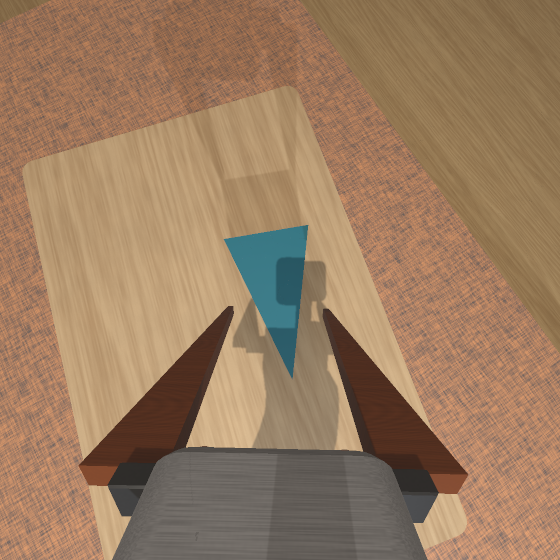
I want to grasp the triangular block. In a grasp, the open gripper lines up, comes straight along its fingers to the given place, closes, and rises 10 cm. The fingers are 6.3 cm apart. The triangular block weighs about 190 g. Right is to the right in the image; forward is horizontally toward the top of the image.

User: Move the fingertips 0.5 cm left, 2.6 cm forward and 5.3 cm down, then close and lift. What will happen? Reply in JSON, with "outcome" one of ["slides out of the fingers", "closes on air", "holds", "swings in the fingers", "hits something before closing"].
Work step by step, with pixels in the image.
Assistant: Open fingertips: (239, 282) and (305, 284)
Their height above the table: 2.3 cm
Way in: clear.
The fingers overlap it by 2.3 cm from their tips.
Width at the pads: 5.2 cm
Once gripped, the pads press on it about 15° from head-on.
Weight: about 190 g
Center of mass: (274, 281)
The pads can hold that.
Answer: {"outcome": "holds"}

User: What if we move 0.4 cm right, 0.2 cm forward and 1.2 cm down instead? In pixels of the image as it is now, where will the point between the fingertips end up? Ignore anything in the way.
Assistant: (283, 308)

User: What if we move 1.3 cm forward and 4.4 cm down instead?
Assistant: (278, 296)
